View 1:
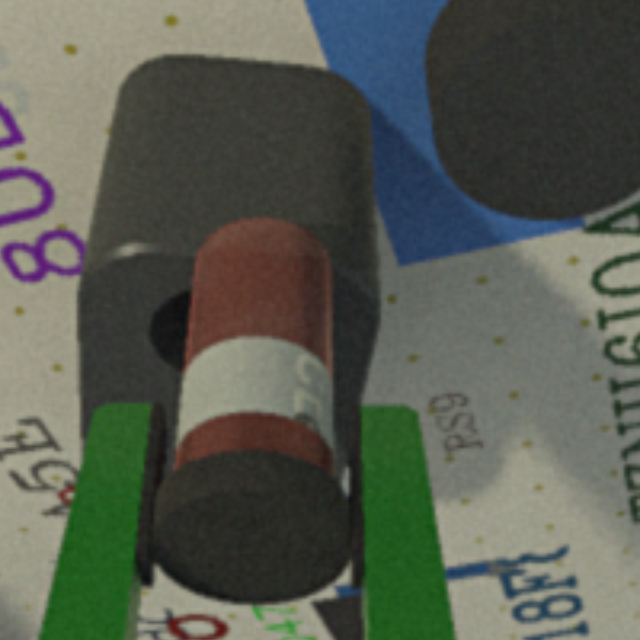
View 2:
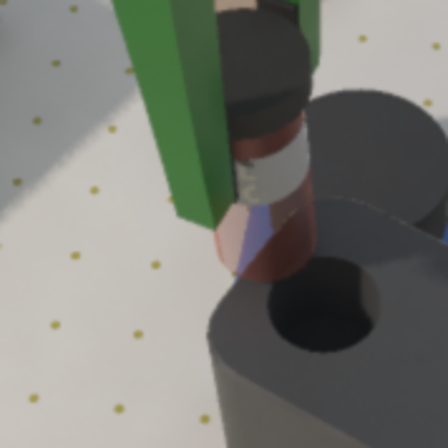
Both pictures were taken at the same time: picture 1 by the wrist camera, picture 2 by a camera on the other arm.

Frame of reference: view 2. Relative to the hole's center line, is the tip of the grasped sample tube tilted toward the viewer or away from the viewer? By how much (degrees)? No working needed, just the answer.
1° toward

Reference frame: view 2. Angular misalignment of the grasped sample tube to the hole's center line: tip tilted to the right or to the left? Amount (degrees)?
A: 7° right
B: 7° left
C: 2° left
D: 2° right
D

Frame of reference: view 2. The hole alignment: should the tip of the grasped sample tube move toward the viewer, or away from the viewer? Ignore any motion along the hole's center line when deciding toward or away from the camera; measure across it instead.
Toward

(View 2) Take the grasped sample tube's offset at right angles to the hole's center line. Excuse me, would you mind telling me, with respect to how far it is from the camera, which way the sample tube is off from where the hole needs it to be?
Too far from the camera

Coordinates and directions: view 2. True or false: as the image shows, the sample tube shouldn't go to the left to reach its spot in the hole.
True

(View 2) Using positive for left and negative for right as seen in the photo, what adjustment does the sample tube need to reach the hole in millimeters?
-8.8 mm
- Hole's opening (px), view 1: (218,335)
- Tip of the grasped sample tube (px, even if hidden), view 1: (263,264)
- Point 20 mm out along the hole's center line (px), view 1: (209,455)
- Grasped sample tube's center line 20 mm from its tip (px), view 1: (258,382)
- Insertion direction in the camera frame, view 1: [0.00, -0.69, 0.72]
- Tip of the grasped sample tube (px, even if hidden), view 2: (266,243)
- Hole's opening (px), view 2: (324,303)
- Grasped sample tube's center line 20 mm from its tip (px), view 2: (254,166)
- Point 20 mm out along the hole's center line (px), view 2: (321,231)
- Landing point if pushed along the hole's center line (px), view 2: (266,244)
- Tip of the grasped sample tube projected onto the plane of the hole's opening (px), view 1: (263,261)
